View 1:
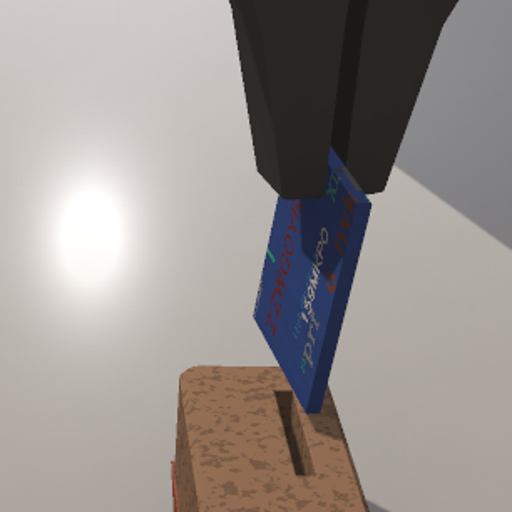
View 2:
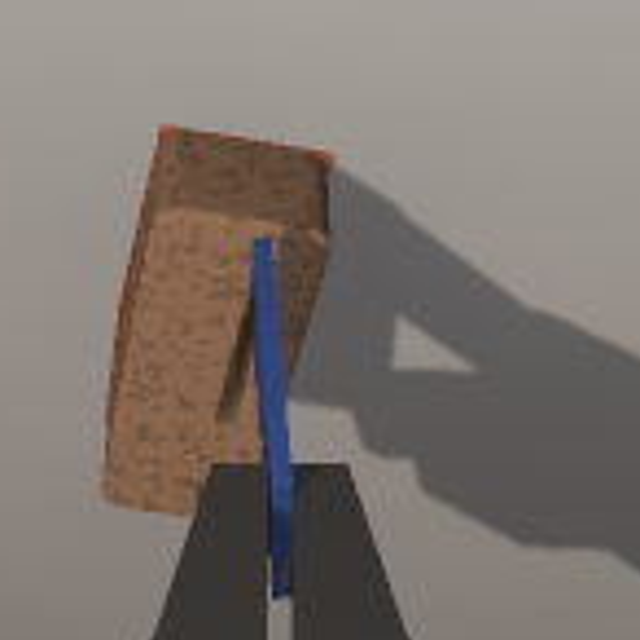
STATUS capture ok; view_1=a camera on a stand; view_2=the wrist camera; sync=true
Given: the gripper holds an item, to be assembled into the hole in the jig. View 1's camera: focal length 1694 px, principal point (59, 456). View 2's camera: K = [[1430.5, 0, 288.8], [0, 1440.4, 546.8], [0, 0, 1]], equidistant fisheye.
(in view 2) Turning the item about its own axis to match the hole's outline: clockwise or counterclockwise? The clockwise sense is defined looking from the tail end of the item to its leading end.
Clockwise

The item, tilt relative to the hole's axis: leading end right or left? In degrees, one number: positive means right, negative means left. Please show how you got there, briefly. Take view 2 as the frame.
Leading end at (262, 305)
30 mm back along its center line: (280, 529)
If it were straight, that would be at (261, 503)
The difference has a component of 19.3 px right
At about 9.69 px/mm, that's 19.3 / 9.69 = 2.0 mm
Its tail end leans asin(2.0 / 30) = 4° that way, so its leading end points left
=> -4

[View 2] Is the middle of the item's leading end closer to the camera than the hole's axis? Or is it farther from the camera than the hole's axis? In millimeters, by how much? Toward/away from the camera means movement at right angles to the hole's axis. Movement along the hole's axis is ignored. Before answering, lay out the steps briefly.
View 2: leading end at (262, 305), hole at (243, 357)
View 1: leading end at (284, 364), hole at (294, 430)
Let g be the gap along the axis, d the offset away from view 2's camera, and s the offset to the right in view 2
s ≈ 2.3 mm
In view 2 it looks -6.1 mm out along the axis: 0.69 g + 0.72 d - 0.01 s = -6.1
In view 1 it looks 9.1 mm out along the axis: 0.89 g - 0.43 d + 0.16 s = 9.1
Solving: g = 3.9 mm, d = -12.2 mm
=> Closer, 12.2 mm

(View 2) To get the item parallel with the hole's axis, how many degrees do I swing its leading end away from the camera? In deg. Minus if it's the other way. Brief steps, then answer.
Leading end at (262, 305)
30 mm back along its center line: (280, 529)
If it were straight, that would be at (261, 503)
The difference has a component of 29.8 px farther from the camera
At about 6.26 px/mm, that's 29.8 / 6.26 = 4.8 mm
Its tail end leans asin(4.8 / 30) = 9° that way, so its leading end points closer to the camera
=> 9

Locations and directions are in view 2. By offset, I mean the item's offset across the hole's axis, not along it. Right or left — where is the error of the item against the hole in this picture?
Right

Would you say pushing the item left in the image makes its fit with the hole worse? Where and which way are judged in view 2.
No

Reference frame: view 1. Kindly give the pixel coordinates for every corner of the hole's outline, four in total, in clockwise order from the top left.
(274, 390), (292, 390), (316, 475), (296, 475)

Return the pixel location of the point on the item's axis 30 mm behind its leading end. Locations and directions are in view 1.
(329, 171)

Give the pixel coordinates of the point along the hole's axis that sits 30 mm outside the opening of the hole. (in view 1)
(314, 219)

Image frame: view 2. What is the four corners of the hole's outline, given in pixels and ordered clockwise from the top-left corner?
(252, 282), (273, 285), (234, 425), (215, 422)

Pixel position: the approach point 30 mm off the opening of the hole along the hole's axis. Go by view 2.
(240, 547)

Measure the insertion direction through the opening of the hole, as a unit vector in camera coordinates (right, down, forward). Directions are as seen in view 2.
[-0.01, -0.78, 0.62]

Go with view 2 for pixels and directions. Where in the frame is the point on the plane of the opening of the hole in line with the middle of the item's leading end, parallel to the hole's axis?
(262, 282)

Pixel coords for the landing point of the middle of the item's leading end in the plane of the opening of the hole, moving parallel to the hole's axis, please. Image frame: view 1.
(282, 389)
